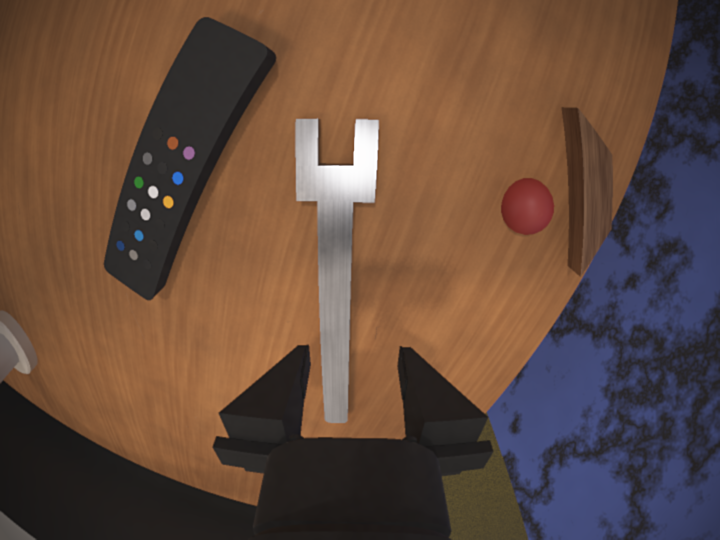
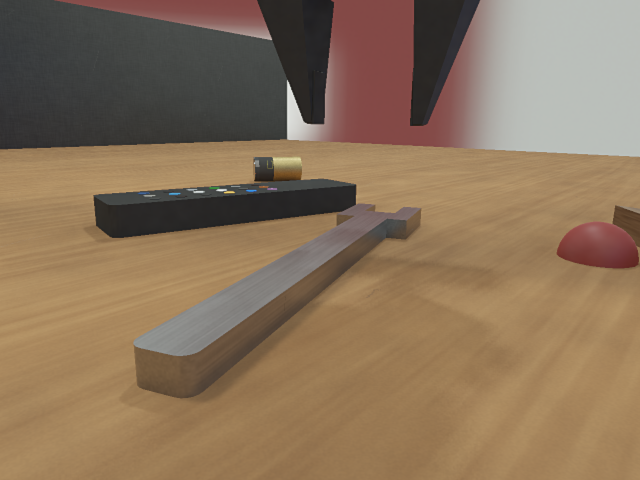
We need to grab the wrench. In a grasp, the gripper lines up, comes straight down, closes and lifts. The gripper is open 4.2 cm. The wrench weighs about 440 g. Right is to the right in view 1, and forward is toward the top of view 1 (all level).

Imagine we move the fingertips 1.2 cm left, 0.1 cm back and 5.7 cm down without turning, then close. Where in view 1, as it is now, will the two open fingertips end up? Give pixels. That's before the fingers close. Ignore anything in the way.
(302, 295) and (369, 296)

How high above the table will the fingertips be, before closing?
0.7 cm

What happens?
It's held firmly, and lifts cleanly.

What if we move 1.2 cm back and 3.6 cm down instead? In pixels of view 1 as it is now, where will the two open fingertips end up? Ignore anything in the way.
(319, 329) and (390, 331)

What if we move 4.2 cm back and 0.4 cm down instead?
(318, 404) and (392, 405)

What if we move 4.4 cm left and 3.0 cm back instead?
(238, 391) and (312, 397)

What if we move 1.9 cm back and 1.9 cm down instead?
(317, 358) and (392, 359)

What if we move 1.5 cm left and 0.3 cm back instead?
(280, 357) and (367, 360)

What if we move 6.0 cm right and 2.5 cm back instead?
(428, 388) and (500, 383)

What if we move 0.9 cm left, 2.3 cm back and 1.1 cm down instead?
(299, 371) and (376, 373)

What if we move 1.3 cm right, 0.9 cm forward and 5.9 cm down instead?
(341, 280) and (409, 281)
